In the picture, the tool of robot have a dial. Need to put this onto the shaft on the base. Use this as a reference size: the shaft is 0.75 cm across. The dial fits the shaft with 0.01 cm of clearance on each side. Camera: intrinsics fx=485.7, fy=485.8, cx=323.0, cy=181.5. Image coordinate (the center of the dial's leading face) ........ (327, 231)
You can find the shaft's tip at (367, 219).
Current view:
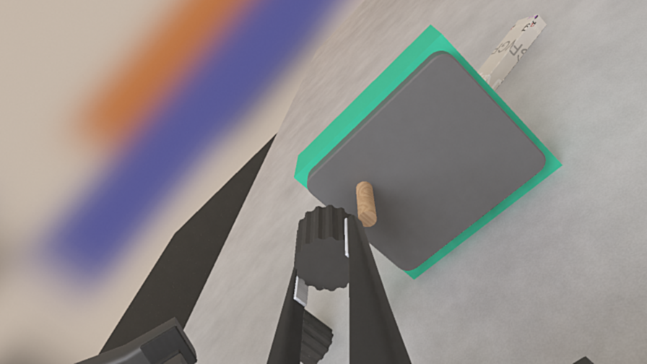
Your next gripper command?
Swing the dial's rear end 2° toward the viewer, pivoting on its leading end. Move the dial 0.017 m to the right and 0.005 m toward the viewer. Then slide it straight on.
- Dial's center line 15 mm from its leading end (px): (327, 252)
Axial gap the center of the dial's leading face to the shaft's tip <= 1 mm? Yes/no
Yes
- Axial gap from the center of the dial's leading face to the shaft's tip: 0.001 m
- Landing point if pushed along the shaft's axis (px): (327, 230)
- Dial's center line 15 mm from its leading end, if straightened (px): (326, 251)
